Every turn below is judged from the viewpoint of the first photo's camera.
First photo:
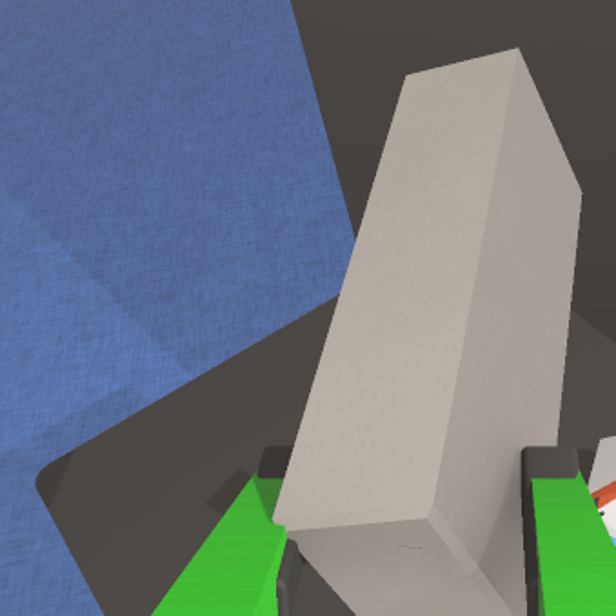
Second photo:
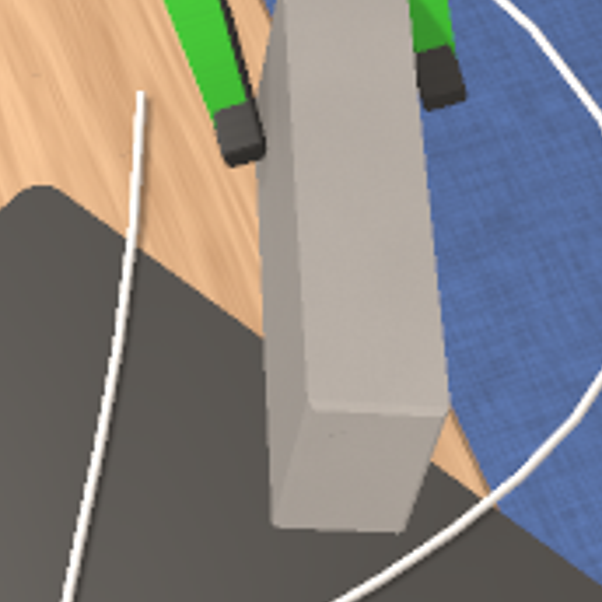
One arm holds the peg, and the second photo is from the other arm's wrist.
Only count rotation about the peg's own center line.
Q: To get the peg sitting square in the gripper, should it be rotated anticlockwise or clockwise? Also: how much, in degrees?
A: 22 deg clockwise
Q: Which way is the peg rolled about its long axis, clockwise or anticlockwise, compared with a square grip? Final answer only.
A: Anticlockwise
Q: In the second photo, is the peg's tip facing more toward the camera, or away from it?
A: Toward
